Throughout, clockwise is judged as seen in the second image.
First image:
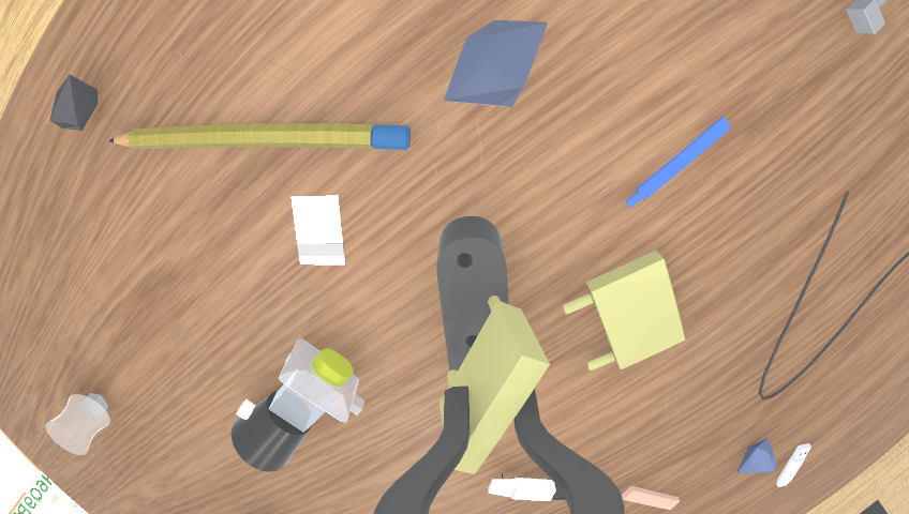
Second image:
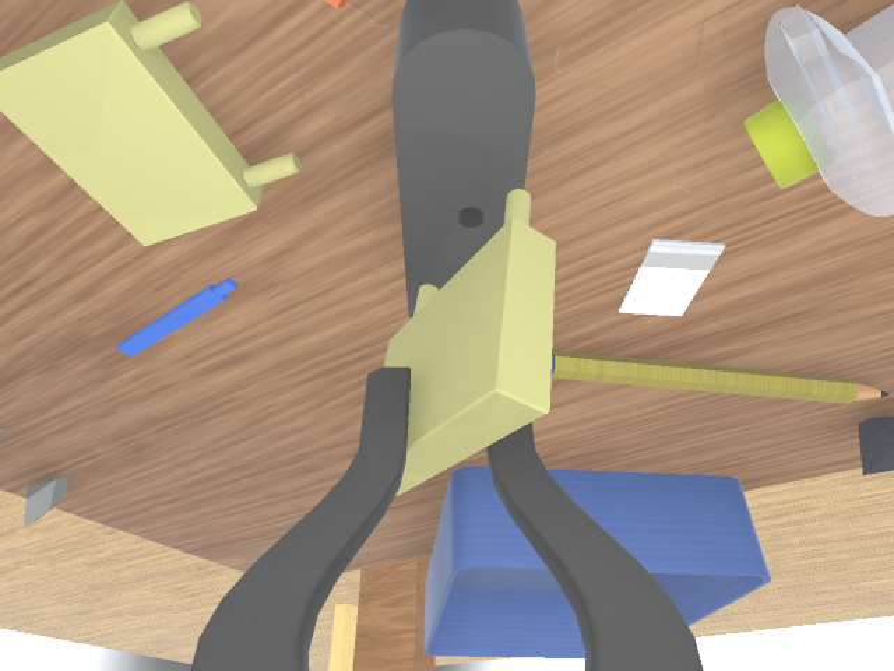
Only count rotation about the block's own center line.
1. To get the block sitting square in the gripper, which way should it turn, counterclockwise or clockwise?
Counterclockwise
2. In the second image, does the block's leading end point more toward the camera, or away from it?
Away
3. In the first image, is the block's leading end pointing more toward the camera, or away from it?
Away
